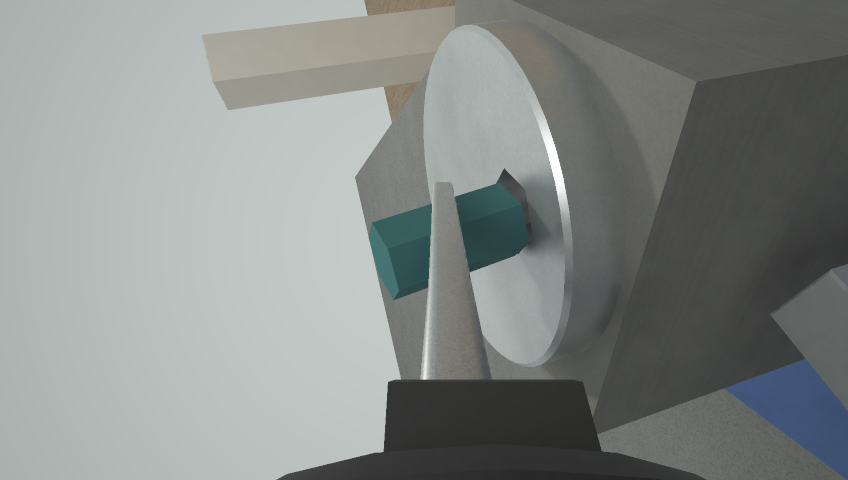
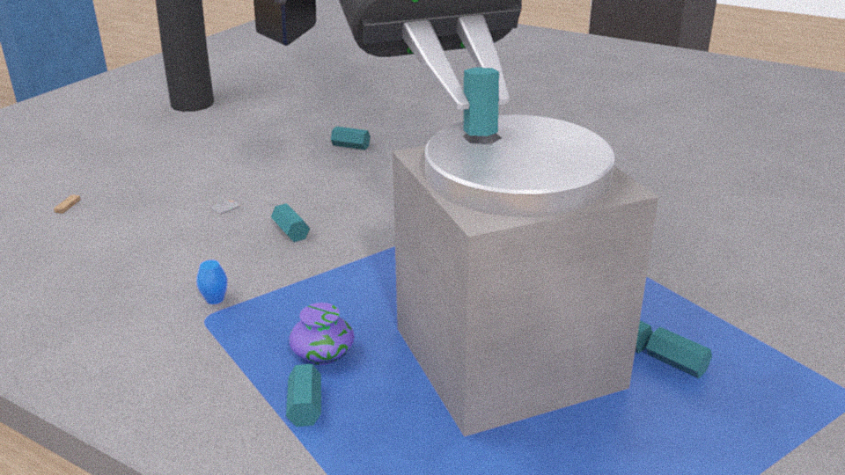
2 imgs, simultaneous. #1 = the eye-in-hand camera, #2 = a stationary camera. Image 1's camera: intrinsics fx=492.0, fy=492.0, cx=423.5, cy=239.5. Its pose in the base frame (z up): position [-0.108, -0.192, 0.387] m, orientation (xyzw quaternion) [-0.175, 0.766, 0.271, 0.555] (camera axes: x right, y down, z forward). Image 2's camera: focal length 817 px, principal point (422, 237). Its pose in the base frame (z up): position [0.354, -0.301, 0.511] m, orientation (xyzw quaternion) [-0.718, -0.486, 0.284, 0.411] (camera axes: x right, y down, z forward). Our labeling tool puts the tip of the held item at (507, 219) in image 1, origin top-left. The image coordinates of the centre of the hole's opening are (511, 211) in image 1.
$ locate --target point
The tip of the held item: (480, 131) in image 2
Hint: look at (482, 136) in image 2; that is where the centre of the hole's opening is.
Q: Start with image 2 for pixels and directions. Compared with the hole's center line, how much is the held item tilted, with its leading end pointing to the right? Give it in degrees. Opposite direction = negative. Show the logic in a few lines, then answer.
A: Leading end at (480, 131)
30 mm back along its center line: (481, 76)
If it were straight, that would be at (482, 78)
The difference has a component of 0.9 px to the left
At about 1.9 px/mm, that's 0.9 / 1.9 = 0.5 mm
Its rear end leans asin(0.5 / 30) = 1° that way, so its leading end points to the right
Answer: +1

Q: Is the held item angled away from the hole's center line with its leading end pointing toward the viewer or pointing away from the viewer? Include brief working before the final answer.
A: Leading end at (480, 131)
30 mm back along its center line: (481, 76)
If it were straight, that would be at (482, 78)
The difference has a component of 2.0 px away from the viewer
At about 0.63 px/mm, that's 2.0 / 0.63 = 3.2 mm
Its rear end leans asin(3.2 / 30) = 6° that way, so its leading end points toward the viewer
Answer: toward

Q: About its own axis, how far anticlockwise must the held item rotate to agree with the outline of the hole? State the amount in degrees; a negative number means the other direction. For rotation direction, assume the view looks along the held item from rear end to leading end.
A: +4

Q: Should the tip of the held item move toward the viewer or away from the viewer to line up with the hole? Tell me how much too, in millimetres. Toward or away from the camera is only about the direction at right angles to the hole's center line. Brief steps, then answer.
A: Image 2: leading end at (480, 131), hole at (482, 136)
Image 1: leading end at (507, 219), hole at (511, 211)
Let g be the gap along the axis, d the offset away from image 2's camera, and s the offset to the right in image 2
s ≈ -0.8 mm
In image 2 it looks 3.0 mm out along the axis: 0.92 g + 0.39 d = 3.0
In image 1 it looks 1.7 mm across the axis (down is positive): 0.9 d + 0.44 s = 1.7
Solving: g = 2.3 mm, d = 2.3 mm
Answer: 2.3 mm toward

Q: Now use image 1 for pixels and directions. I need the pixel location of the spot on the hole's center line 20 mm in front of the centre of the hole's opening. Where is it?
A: (436, 228)

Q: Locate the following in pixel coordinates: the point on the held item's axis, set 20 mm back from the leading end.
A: (434, 244)

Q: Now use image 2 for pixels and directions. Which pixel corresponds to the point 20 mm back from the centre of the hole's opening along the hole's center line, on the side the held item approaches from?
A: (483, 102)

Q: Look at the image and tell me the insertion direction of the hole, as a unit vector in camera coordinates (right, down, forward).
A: [0.01, 0.86, 0.50]

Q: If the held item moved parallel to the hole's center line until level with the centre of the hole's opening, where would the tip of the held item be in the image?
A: (480, 135)

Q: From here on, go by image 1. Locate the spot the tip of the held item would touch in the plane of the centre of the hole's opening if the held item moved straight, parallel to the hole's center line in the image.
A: (515, 217)

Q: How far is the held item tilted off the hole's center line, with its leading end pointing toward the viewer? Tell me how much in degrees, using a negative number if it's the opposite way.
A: -3
